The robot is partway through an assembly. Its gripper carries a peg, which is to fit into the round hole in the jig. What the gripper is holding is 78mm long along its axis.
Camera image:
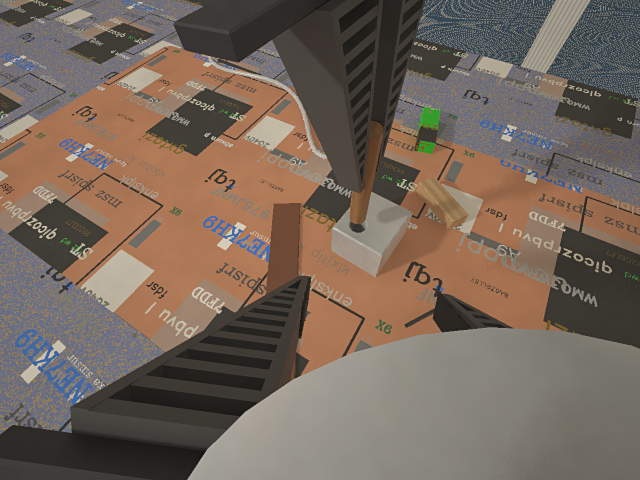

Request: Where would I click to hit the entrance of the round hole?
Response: (358, 225)
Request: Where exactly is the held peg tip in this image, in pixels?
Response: (357, 216)
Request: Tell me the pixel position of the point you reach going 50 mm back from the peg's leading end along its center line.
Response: (364, 169)
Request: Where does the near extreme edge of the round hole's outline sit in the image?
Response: (357, 231)
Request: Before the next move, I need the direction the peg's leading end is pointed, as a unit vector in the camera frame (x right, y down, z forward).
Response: [0.03, 0.44, 0.90]
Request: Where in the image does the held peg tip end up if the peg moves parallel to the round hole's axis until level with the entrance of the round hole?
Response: (355, 228)
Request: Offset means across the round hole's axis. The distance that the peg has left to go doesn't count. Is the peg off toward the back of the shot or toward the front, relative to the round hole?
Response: Toward the front
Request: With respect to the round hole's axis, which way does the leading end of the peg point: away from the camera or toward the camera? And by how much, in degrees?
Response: Away, 6 deg
